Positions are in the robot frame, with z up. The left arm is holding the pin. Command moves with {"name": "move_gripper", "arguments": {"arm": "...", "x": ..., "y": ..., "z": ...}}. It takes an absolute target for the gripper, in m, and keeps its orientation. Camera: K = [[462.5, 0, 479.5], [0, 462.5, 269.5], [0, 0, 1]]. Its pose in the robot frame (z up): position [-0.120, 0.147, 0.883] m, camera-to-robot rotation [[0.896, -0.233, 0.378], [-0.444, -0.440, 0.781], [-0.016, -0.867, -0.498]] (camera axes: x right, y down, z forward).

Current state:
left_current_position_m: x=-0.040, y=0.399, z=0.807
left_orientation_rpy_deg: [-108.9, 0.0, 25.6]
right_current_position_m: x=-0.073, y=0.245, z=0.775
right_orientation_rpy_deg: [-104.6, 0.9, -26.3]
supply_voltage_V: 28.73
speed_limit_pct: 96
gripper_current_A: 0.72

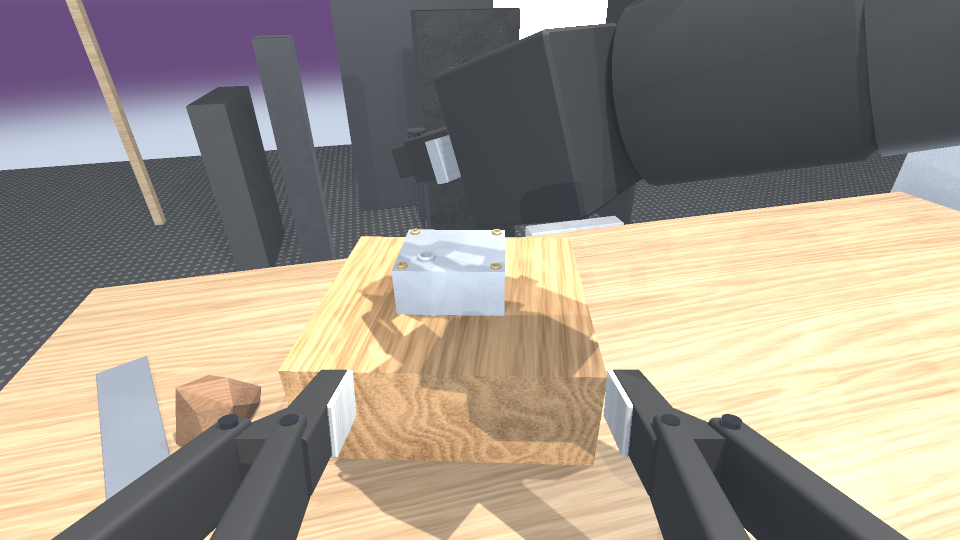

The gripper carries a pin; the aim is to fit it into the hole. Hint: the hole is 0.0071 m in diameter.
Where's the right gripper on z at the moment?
0.775
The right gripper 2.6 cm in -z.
{"name": "move_gripper", "arguments": {"arm": "right", "x": -0.073, "y": 0.245, "z": 0.749}}
